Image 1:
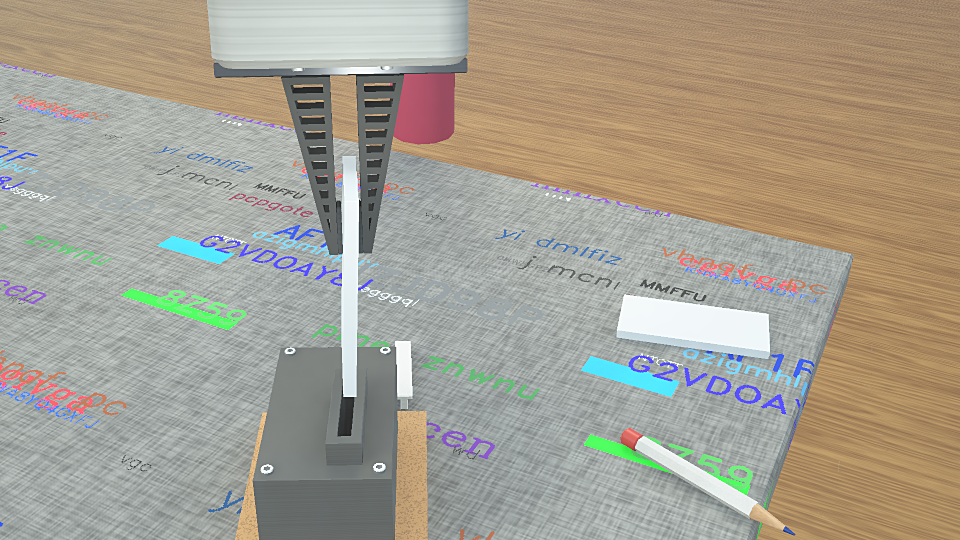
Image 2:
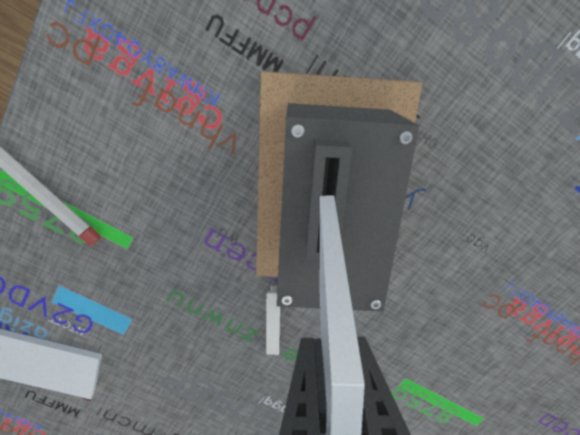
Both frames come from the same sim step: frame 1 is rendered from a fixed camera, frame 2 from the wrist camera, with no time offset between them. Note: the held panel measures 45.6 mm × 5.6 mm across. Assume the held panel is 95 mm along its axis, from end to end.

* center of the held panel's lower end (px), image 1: (348, 367)
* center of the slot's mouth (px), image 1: (347, 403)
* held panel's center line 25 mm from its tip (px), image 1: (349, 321)
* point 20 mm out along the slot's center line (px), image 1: (345, 367)
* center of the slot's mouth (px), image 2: (327, 208)
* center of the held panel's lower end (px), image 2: (326, 245)
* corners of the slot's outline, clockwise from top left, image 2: (325, 157), (339, 158), (329, 253), (316, 252)
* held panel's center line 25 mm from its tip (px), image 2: (328, 276)
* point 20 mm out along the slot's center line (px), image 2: (331, 227)
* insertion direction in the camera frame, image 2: [0.00, -0.40, 0.92]
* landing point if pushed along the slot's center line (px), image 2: (324, 234)
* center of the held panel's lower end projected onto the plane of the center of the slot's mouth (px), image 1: (349, 386)
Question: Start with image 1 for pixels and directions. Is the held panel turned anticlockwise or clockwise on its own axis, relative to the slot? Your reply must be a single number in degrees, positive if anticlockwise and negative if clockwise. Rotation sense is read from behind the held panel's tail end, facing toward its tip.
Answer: 5
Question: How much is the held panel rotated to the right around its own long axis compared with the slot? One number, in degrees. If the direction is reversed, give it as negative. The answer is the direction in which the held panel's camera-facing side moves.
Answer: 5
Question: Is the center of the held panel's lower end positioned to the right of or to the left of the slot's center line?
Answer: right
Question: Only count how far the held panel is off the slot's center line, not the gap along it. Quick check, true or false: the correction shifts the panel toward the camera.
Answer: True
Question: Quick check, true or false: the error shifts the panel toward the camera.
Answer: False
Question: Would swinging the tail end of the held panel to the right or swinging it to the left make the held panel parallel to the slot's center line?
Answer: left
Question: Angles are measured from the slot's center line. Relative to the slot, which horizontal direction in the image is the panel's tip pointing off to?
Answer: Left
